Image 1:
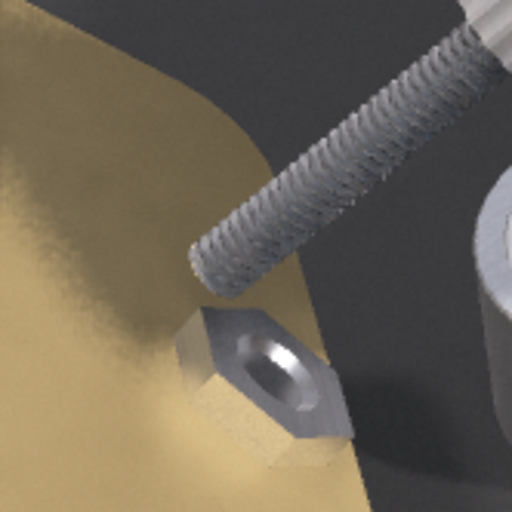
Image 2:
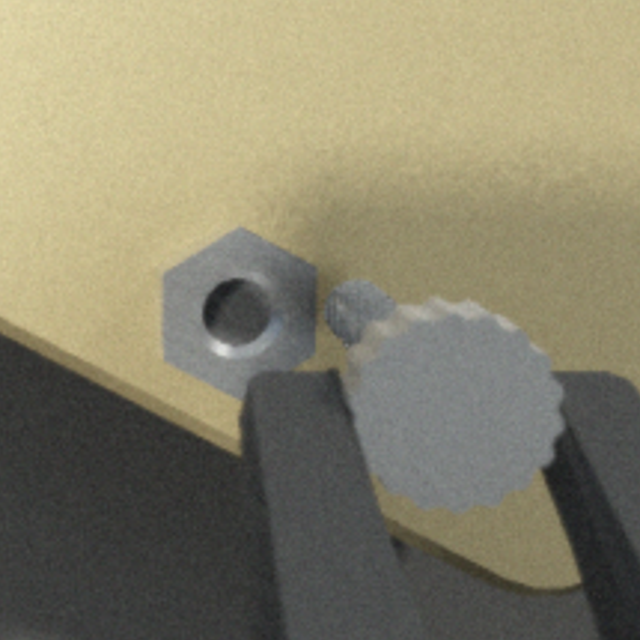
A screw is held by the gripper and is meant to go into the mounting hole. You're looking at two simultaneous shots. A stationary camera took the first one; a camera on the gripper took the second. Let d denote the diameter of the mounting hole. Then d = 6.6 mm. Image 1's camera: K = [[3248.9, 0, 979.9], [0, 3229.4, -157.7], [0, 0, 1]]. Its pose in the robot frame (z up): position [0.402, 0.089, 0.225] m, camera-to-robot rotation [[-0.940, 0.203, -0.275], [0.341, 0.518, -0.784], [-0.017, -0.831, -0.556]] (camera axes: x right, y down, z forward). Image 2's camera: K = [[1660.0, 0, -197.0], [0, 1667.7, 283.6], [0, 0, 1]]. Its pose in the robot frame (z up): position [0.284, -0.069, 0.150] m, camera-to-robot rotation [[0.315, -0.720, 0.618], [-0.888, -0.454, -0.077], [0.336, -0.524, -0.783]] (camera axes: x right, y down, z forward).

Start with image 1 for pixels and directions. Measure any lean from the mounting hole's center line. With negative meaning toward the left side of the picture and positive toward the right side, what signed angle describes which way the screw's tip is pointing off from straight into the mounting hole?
-8°
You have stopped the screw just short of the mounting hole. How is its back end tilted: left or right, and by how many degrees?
Right, 8°
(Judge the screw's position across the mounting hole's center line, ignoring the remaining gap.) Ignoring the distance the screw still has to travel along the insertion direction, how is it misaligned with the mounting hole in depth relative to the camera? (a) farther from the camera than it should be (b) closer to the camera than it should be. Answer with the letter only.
a
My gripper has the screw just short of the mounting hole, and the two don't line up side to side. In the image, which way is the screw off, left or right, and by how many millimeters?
Left, 9.6 mm
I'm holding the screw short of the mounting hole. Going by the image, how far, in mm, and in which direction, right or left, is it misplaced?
9.6 mm, left
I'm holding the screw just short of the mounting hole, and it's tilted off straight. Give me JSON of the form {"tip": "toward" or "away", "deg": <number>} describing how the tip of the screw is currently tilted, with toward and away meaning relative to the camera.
{"tip": "away", "deg": 4}
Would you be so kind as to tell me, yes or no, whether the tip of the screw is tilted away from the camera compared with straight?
Yes
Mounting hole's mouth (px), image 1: (277,371)
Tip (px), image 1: (214,271)
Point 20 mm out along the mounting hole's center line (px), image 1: (433,204)
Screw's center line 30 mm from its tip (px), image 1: (471,61)
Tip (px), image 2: (355,310)
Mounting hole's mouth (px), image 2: (239,314)
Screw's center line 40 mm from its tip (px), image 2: (453,411)
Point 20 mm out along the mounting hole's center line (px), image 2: (302,359)
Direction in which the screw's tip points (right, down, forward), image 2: [0.15, -0.16, 0.98]
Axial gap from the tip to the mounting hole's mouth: 0.7 mm
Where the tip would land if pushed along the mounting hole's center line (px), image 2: (353,308)
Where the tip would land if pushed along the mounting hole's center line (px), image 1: (208,277)
